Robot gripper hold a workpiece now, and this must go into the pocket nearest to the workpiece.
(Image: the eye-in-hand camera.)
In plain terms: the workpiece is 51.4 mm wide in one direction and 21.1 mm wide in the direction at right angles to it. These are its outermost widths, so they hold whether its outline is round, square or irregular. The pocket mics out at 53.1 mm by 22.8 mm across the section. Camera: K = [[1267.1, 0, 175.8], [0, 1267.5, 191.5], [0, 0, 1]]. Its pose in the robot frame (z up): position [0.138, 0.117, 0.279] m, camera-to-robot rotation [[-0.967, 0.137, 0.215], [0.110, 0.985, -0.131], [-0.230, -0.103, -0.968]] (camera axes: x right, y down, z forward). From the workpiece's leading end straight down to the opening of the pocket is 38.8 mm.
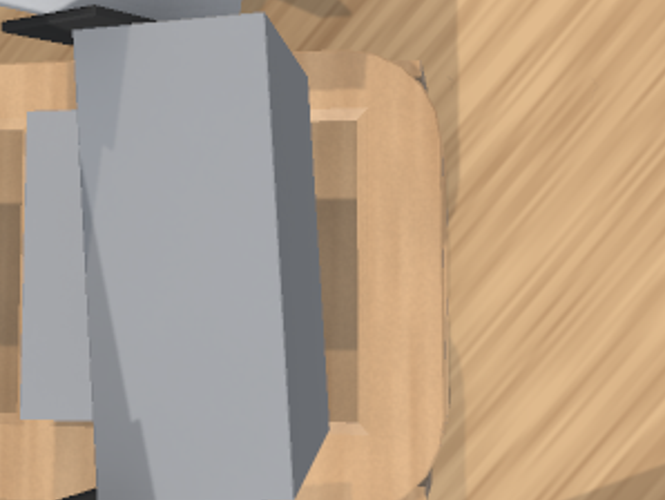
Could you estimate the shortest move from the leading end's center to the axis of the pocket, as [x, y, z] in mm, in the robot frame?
[-1.1, 0.4, 0.0]
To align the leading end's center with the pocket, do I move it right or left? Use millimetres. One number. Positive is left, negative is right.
-1.2
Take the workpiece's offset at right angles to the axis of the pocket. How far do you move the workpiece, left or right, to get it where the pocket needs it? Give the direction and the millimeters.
1.2 mm right
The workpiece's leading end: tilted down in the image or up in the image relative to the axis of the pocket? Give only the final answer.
up
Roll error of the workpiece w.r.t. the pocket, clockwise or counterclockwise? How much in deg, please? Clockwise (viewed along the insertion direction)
counterclockwise, 3°
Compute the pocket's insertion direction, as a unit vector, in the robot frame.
[0.00, 0.00, -1.00]
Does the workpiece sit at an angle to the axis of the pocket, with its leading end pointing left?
yes
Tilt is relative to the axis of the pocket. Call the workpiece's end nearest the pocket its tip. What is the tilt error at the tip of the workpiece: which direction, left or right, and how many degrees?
Left, 2°
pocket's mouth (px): [292, 269]
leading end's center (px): [247, 255]
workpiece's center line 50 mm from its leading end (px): [185, 259]
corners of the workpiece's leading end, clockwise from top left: [167, 88], [308, 77], [329, 428], [186, 433]
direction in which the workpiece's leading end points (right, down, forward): [0.19, 0.04, 0.98]
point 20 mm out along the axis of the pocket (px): [274, 263]
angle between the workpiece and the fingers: 20°
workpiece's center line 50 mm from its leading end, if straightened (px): [166, 230]
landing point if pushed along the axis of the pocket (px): [285, 267]
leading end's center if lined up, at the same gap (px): [255, 257]
